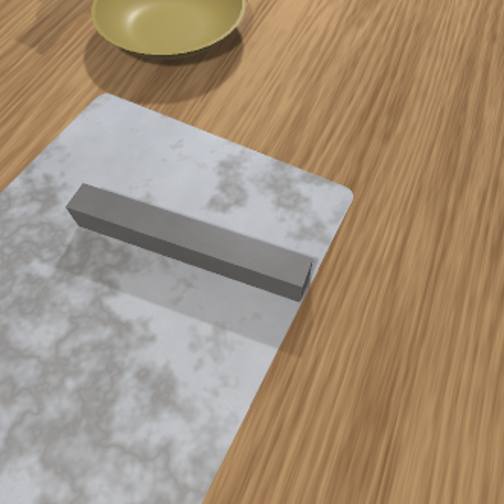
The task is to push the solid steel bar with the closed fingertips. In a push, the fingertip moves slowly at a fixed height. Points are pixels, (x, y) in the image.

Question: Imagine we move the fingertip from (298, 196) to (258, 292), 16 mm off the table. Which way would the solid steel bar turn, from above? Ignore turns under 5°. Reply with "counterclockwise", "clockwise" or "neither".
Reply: clockwise
